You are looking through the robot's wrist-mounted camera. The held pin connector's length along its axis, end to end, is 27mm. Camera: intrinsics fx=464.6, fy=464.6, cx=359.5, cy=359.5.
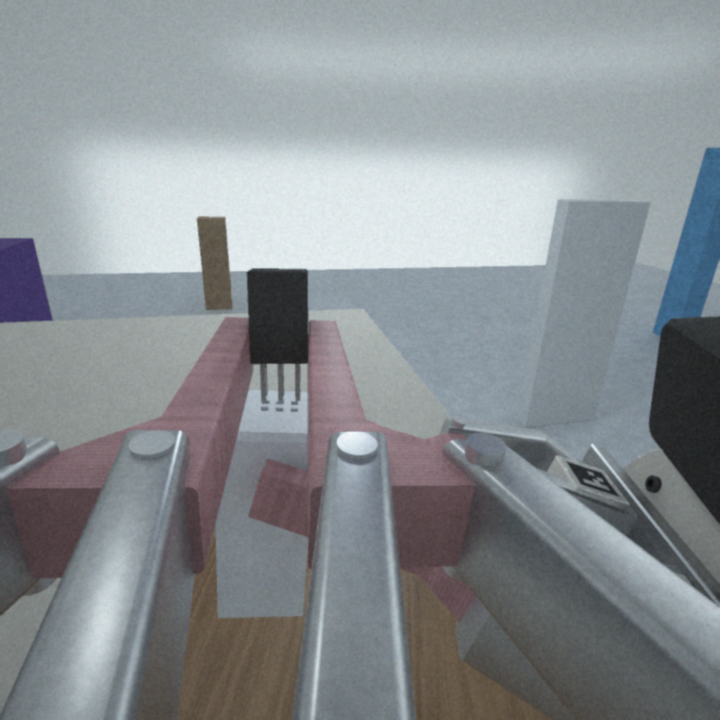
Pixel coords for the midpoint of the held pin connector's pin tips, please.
(281, 397)
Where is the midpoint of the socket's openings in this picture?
(279, 405)
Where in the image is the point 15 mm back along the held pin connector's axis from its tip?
(279, 328)
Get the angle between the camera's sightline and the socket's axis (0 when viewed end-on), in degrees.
61
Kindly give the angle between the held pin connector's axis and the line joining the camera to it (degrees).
71
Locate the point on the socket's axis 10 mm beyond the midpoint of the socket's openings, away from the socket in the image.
(281, 368)
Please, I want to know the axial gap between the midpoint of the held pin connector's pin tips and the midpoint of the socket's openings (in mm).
8.6
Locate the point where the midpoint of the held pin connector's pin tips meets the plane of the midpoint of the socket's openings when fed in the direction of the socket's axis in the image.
(280, 432)
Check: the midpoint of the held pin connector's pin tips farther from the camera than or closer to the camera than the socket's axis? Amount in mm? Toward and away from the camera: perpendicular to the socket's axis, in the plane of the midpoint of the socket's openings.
12.0 mm closer
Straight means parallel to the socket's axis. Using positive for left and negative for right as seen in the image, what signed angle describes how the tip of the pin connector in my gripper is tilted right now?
-3°
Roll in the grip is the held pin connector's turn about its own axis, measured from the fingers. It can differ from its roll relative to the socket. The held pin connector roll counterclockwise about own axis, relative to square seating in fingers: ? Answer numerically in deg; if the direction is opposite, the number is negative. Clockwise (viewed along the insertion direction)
0
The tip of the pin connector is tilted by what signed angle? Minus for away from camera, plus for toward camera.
+8°
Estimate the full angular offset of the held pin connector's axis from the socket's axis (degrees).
9
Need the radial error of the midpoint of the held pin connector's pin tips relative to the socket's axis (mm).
12.0
